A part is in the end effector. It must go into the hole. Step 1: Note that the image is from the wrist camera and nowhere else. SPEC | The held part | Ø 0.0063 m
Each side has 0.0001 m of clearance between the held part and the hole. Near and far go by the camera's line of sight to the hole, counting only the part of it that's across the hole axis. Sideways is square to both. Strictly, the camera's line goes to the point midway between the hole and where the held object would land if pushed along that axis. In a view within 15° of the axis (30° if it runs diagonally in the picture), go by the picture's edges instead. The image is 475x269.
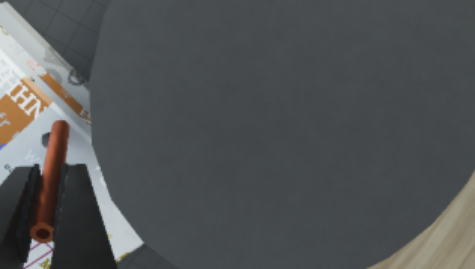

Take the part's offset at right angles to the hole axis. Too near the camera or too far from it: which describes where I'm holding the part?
Too near the camera.
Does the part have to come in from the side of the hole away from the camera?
No
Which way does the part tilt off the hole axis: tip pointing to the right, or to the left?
left
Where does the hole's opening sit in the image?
(49, 141)
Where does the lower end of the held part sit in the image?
(60, 127)
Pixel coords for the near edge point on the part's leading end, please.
(64, 120)
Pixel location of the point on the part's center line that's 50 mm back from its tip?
(46, 211)
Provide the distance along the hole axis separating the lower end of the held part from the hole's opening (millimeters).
2.6 mm
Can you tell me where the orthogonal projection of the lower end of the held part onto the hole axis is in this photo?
(48, 143)
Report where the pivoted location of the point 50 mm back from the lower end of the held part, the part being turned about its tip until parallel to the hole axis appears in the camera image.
(20, 196)
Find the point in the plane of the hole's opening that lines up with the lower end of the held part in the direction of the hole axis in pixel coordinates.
(62, 125)
